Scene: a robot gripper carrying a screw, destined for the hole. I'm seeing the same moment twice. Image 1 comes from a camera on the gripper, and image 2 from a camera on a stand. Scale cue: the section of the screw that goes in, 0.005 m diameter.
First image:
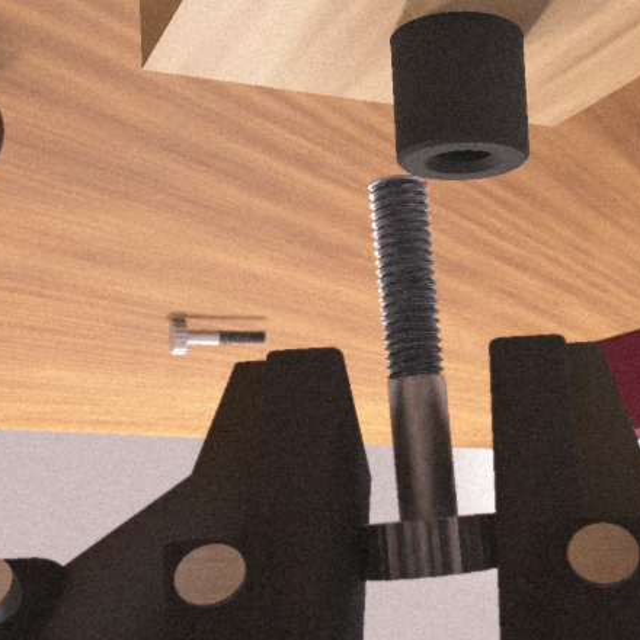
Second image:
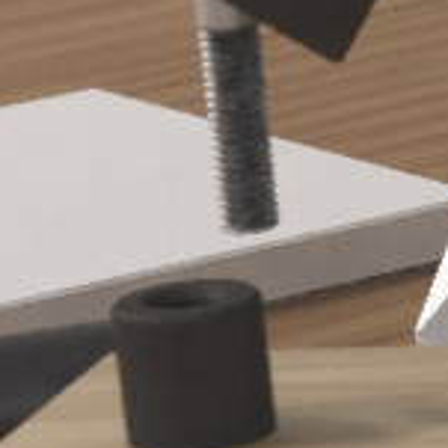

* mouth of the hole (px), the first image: [463, 162]
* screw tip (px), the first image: [398, 182]
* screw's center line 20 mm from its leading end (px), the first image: [420, 421]
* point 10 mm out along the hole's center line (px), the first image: [469, 273]
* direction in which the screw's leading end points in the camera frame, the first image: [-0.10, -0.99, 0.05]
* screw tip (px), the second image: [250, 227]
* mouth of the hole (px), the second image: [185, 297]
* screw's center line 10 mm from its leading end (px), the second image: [237, 104]
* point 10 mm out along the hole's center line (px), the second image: [169, 171]
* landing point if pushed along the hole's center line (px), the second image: [255, 269]
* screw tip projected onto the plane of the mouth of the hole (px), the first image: [396, 141]
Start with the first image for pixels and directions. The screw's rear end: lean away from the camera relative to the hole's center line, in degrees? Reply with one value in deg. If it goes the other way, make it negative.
0
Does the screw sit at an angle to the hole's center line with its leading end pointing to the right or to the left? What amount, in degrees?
left, 2 deg
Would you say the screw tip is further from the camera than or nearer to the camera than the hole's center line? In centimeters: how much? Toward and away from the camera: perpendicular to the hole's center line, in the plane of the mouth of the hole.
nearer, 0.6 cm
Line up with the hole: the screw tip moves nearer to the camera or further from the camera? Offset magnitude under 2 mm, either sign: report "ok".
further
